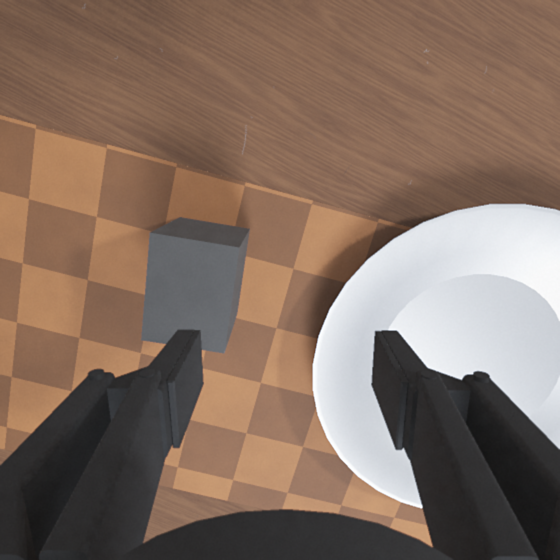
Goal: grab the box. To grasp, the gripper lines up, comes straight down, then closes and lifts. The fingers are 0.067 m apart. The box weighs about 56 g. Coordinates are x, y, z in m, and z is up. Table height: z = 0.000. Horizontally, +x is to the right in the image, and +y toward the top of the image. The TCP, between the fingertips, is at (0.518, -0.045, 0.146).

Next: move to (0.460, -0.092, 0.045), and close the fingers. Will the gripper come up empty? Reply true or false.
true

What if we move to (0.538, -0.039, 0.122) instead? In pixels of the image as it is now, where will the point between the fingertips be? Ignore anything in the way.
(332, 321)

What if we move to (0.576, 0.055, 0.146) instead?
(467, 78)
